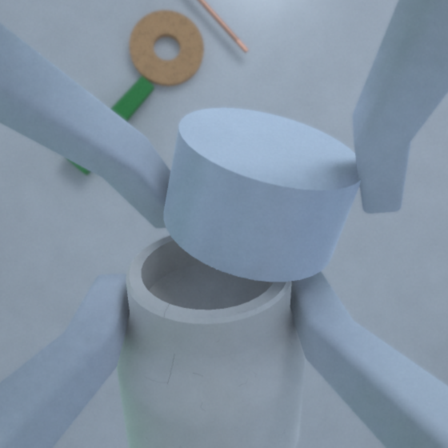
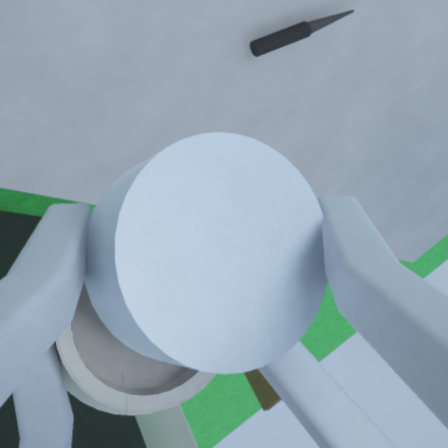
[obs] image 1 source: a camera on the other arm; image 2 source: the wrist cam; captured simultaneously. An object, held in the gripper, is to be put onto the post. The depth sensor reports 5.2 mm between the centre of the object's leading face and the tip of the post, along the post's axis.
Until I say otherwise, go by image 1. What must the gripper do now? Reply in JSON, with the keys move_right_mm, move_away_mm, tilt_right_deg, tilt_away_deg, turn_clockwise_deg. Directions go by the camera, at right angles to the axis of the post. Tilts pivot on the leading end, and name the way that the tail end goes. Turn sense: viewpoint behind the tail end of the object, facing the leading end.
{"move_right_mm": -10.3, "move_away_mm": -11.0, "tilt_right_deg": -13, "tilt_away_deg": 3, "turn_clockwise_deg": 0}

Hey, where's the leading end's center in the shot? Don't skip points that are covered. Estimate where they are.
[249, 227]

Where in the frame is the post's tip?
[209, 267]

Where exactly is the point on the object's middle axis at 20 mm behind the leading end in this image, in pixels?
[267, 160]

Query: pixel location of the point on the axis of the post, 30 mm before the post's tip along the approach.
[206, 154]

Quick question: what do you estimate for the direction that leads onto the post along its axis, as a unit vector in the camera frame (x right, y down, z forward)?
[0.00, 0.89, 0.46]

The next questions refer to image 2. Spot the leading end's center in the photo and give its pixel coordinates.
[182, 255]

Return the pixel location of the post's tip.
[148, 316]

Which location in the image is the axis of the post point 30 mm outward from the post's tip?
[165, 323]

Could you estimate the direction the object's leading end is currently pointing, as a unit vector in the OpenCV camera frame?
[-0.44, 0.21, 0.87]

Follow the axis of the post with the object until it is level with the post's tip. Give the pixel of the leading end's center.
[179, 257]

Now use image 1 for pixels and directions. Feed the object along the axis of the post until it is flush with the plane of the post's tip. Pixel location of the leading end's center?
[248, 244]

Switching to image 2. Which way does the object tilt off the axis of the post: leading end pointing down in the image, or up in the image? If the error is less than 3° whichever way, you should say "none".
none

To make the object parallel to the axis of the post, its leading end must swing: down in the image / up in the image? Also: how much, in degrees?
Up, 1°
